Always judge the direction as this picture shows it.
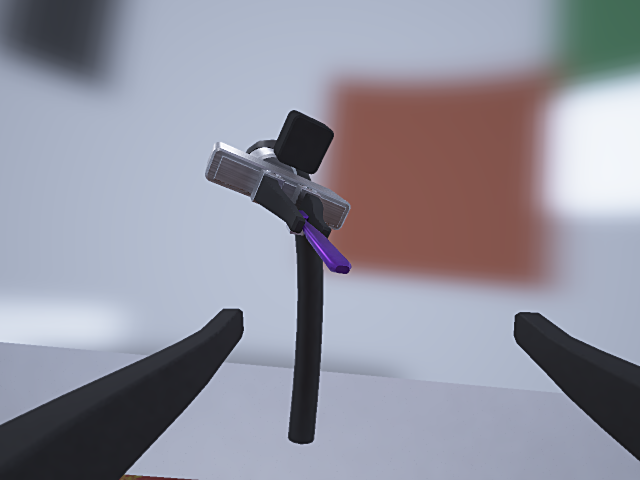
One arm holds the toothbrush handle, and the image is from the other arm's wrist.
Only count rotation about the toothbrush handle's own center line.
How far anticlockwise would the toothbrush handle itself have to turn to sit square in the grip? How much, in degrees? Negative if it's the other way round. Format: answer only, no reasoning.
-13
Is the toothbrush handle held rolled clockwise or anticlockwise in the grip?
anticlockwise
